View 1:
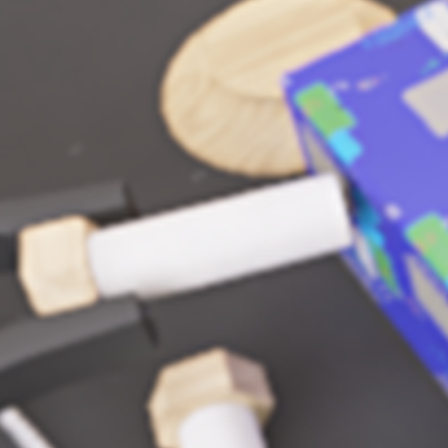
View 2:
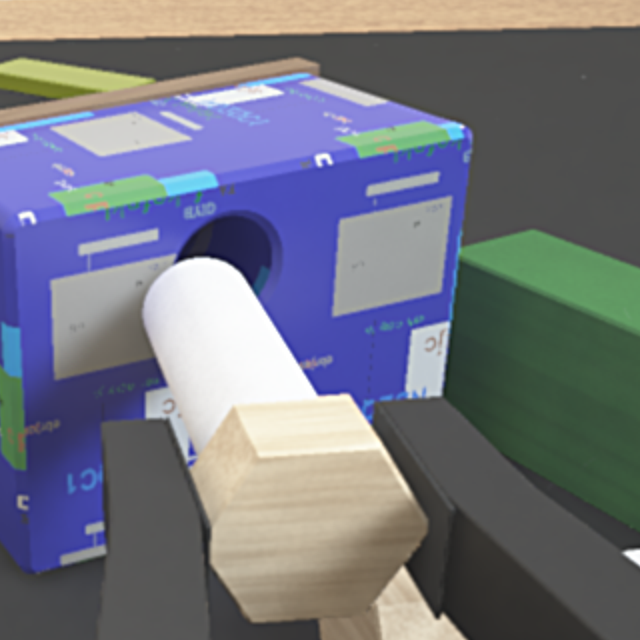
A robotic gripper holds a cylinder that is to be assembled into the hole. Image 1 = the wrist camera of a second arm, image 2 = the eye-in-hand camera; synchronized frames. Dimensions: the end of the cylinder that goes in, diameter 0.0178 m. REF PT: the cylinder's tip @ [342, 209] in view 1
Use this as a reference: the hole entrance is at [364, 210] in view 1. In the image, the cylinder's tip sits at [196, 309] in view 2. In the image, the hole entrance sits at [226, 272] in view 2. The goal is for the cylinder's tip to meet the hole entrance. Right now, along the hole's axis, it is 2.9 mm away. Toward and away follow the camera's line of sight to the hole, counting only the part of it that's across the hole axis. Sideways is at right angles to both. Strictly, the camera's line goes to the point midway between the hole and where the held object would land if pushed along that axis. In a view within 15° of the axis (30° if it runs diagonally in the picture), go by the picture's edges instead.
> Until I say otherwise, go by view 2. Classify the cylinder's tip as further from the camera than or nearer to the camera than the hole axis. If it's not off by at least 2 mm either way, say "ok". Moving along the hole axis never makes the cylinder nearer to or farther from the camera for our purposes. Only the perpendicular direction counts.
Nearer
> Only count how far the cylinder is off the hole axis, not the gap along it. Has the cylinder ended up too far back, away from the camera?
No
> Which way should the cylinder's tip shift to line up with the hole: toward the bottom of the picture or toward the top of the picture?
Up
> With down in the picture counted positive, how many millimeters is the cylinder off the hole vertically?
8 mm
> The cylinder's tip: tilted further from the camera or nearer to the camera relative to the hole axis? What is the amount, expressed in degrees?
14 degrees further
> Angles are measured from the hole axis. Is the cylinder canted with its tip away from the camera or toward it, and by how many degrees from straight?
Tip away from the camera, 14°
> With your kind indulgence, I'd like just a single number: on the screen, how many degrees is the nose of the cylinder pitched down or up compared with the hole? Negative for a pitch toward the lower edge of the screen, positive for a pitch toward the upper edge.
+11°
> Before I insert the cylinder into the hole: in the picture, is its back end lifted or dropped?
Dropped
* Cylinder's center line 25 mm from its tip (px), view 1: [241, 235]
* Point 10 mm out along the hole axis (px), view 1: [328, 230]
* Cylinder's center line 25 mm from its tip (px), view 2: [229, 372]
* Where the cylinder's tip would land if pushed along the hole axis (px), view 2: [188, 303]
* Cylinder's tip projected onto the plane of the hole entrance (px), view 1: [353, 203]
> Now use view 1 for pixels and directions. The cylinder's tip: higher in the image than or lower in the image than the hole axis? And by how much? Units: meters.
0.003 m higher
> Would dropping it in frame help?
Yes
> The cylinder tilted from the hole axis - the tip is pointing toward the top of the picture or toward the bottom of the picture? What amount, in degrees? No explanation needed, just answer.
14 degrees down
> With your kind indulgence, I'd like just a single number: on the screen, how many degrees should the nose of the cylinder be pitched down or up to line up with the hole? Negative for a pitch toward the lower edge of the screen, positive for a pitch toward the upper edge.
+14°
